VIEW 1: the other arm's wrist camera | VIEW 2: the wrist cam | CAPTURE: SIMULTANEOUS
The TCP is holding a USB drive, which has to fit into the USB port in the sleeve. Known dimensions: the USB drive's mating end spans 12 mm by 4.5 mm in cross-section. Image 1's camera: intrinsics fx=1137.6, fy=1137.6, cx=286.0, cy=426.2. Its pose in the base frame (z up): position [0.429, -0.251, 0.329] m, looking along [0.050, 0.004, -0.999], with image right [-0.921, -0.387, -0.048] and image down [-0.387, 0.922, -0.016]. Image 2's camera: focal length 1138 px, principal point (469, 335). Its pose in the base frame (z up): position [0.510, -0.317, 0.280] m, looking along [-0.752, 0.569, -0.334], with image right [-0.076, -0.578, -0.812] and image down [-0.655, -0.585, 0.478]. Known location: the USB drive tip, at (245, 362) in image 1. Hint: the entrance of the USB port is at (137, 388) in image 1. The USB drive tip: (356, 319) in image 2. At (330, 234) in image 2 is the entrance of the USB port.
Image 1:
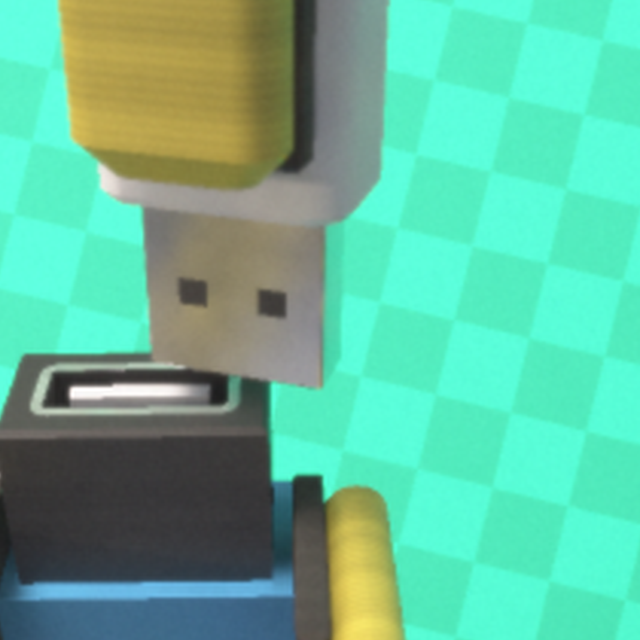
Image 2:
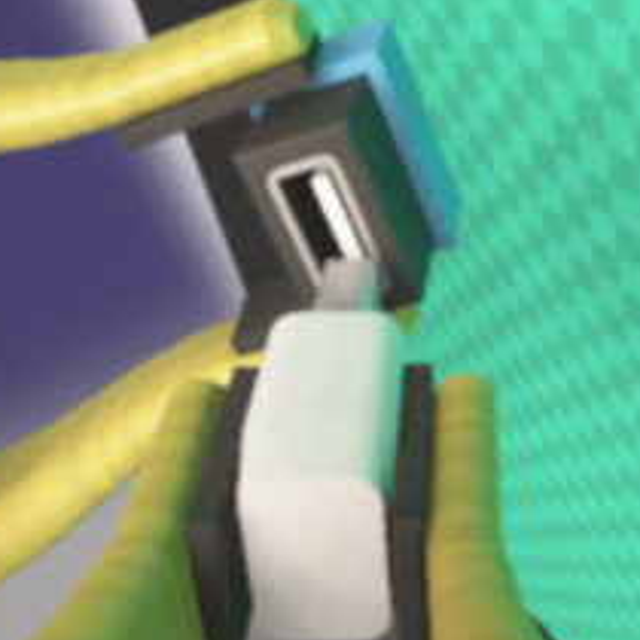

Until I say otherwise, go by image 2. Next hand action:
Swing the USB drive's back end 3° left, pivoting on its tip. Turn it 19° counterclockwise, as seen from its back end. Move the USB drive 0.43 cm left and 0.61 cm toward the camera. Then slide it straight in.
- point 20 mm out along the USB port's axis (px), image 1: (107, 98)
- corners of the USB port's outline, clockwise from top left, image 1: (52, 370), (230, 367), (227, 407), (40, 409)
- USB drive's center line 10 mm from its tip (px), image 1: (243, 220)
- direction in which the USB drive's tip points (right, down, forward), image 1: [0.00, 0.86, 0.52]
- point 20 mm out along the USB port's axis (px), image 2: (285, 359)
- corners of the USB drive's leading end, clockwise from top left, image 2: (324, 258), (377, 257), (385, 376), (335, 376)
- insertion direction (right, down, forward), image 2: [0.06, -0.52, 0.85]
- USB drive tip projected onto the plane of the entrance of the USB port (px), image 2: (359, 307)
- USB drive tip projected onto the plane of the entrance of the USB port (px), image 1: (247, 389)
